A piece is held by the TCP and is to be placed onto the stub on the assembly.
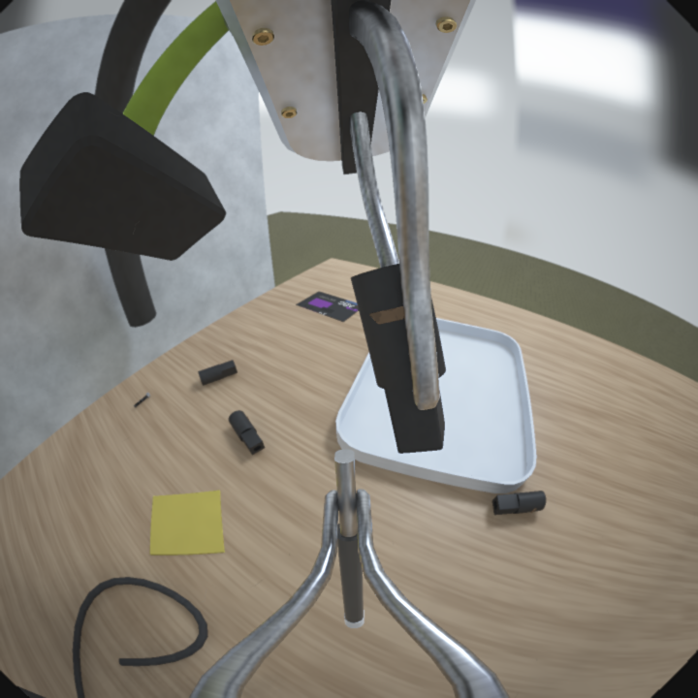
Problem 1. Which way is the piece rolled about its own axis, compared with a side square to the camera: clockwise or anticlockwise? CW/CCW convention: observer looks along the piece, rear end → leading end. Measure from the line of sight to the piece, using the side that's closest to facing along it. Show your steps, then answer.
Across its leading end, its midline runs from (402, 440) to (444, 436)
Square to the camera, that would run from (401, 442) to (444, 434)
So it's rolled about 11° clockwise
So: clockwise
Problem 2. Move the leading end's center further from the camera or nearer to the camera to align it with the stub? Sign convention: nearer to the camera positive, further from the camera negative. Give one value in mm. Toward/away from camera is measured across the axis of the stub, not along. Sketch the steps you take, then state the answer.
Leading end at (423, 438), stub at (344, 455)
Gap along the axis ≈ 3.0 mm
Pushed straight on, it lands at (422, 449)
Its miss has a component of 5.3 px further from the camera
Scale that way ≈ 2.0 px/mm
Offset = 5.3 / 2.0 = 2.6 mm
So: 2.6
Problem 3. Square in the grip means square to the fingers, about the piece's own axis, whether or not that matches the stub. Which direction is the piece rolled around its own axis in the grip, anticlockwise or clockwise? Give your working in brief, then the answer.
Across its leading end, its midline runs from (402, 440) to (444, 436)
Square in the fingers, that would run from (402, 444) to (443, 432)
So it's rolled about 20° clockwise
So: clockwise
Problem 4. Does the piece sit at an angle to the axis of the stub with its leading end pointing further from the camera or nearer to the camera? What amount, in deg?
2 degrees further
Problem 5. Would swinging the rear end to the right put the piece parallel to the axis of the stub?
yes
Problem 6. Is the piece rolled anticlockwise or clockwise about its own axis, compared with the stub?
clockwise
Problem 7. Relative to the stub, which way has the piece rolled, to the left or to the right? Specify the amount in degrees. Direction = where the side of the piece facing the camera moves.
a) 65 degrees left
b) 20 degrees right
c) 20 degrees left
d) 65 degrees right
c
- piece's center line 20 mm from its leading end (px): (408, 361)
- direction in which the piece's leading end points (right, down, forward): [0.25, 0.96, 0.13]
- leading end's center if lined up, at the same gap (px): (343, 445)
